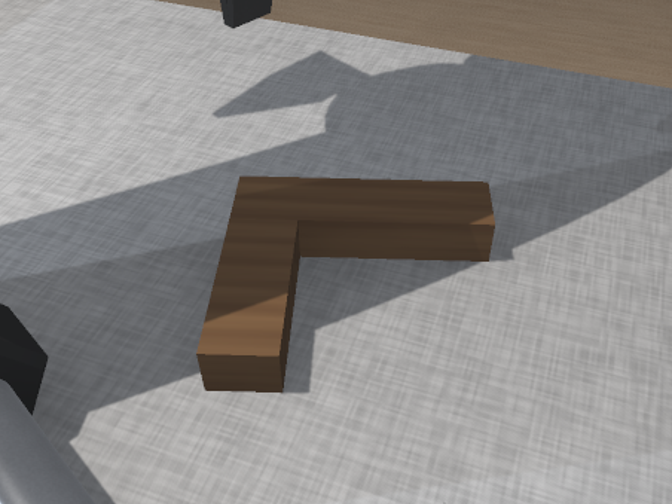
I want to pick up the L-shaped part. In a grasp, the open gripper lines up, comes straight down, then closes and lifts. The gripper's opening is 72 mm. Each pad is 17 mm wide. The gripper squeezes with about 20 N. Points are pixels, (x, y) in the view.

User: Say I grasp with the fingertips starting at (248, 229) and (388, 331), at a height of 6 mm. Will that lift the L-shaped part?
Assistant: No.
